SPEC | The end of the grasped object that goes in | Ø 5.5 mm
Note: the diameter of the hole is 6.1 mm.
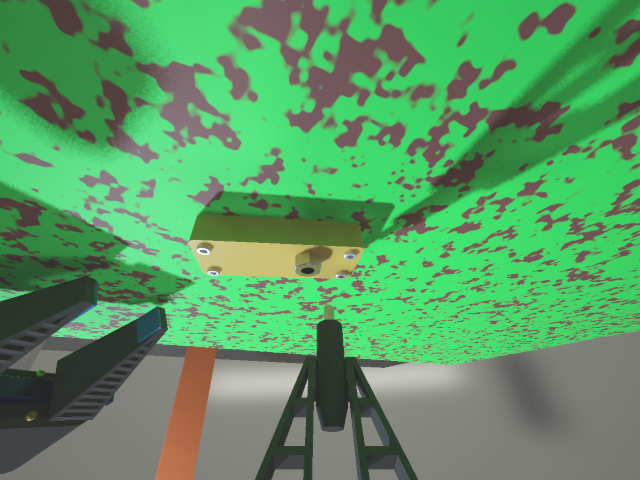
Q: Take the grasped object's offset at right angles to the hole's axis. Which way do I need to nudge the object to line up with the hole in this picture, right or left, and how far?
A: Left, 9.2 mm
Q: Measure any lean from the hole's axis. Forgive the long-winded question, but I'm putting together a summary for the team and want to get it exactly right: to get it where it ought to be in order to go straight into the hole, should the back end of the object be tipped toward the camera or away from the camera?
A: Away
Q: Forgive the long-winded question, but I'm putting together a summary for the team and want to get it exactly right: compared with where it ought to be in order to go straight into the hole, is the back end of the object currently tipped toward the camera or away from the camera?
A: Toward
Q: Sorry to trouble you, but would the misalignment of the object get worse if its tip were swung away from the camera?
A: Yes
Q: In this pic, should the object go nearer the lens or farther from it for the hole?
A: Nearer
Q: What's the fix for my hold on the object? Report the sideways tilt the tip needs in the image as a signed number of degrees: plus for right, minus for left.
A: -2.2°
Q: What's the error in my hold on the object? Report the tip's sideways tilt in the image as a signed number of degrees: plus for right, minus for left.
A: 2.2°
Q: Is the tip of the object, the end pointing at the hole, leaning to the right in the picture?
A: Yes
